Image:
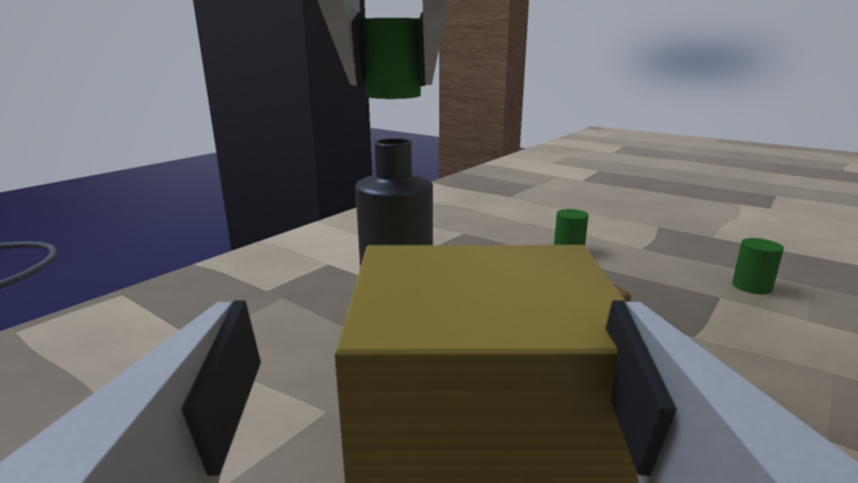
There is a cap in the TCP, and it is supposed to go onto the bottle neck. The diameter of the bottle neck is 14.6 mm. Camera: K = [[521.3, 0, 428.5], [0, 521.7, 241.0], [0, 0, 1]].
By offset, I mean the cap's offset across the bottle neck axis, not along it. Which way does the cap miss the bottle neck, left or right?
right
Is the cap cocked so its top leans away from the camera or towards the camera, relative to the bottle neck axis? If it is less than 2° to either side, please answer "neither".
neither
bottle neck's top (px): [393, 141]
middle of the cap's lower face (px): [393, 96]
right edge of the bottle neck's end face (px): [411, 141]
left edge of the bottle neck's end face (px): [374, 141]
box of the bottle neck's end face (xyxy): [374, 138, 411, 145]
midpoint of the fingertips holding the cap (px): [393, 79]
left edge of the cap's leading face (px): [365, 96]
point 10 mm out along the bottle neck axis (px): [392, 115]
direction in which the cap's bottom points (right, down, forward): [0.00, 0.93, 0.37]
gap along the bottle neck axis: 17.1 mm
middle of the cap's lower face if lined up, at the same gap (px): [391, 96]
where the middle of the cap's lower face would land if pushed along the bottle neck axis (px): [394, 141]
